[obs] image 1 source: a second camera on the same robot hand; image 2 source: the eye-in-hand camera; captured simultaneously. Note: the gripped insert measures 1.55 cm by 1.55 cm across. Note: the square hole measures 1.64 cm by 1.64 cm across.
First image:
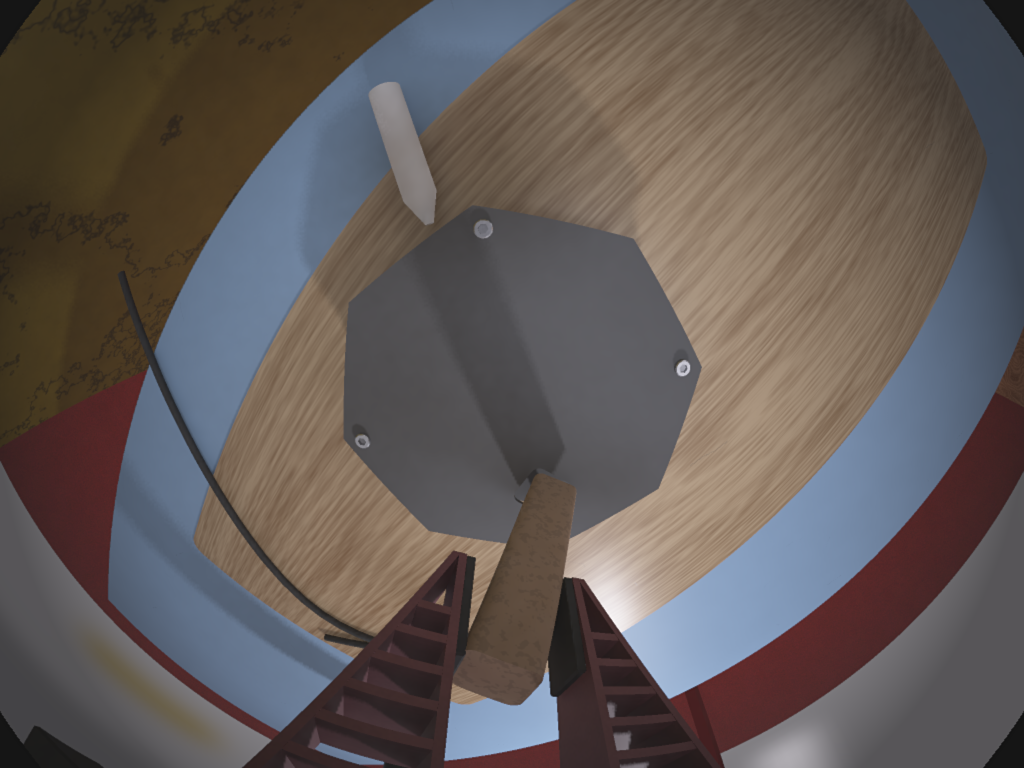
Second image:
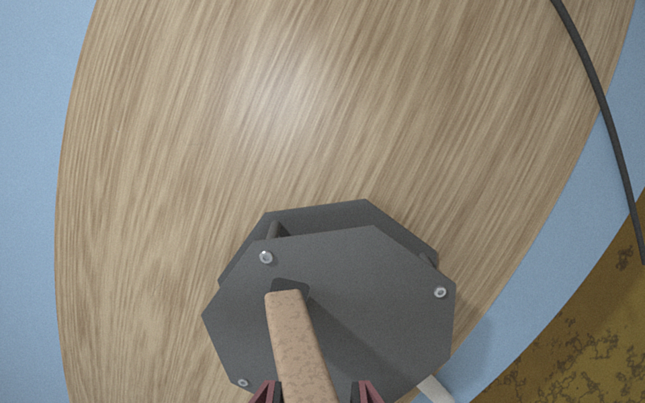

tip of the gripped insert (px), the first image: (549, 497)
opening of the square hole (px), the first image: (542, 492)
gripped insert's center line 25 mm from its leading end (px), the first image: (538, 538)
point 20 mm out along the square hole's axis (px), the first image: (546, 528)
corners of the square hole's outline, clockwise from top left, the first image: (536, 465), (574, 486), (547, 516), (510, 498)
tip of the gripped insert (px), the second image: (283, 305)
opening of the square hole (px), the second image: (288, 295)
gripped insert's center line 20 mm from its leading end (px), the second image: (292, 337)
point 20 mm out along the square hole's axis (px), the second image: (284, 325)
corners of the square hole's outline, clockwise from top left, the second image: (273, 275), (311, 284), (303, 313), (266, 306)
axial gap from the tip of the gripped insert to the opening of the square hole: 0.0048 m
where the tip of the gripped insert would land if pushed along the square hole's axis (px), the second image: (284, 298)
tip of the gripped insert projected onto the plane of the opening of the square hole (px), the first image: (548, 489)
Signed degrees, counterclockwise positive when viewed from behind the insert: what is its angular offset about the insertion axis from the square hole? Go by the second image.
+14
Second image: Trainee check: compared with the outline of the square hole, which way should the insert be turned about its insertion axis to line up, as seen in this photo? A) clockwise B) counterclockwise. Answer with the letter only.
A
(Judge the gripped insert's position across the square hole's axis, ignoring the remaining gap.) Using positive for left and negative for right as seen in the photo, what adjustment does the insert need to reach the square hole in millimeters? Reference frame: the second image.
-1.3 mm
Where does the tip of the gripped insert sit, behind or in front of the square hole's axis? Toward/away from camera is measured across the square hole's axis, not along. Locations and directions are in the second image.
behind
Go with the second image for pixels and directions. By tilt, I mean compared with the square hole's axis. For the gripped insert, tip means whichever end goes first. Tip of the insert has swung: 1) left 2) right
1
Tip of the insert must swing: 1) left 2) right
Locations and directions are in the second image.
2
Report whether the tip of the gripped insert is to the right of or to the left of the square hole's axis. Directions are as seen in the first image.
right
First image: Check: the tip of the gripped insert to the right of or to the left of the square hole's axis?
right
